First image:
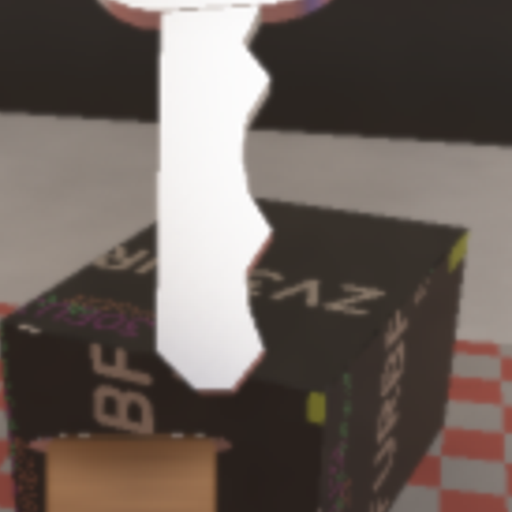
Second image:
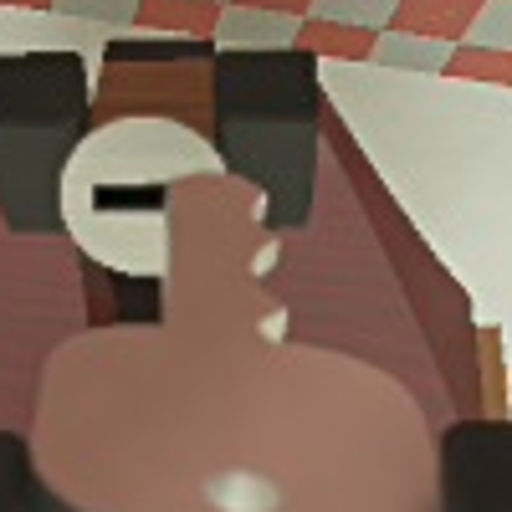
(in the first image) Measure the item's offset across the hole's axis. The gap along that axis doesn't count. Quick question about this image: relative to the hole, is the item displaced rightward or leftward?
It's displaced rightward.
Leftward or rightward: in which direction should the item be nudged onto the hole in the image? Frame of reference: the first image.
Leftward
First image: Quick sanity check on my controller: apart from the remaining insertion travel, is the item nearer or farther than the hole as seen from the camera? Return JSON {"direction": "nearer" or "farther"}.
{"direction": "farther"}
